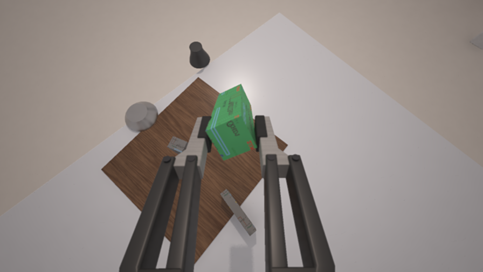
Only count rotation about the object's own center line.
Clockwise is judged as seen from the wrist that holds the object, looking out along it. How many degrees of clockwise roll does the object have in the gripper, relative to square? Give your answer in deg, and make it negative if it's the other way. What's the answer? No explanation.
-24.1
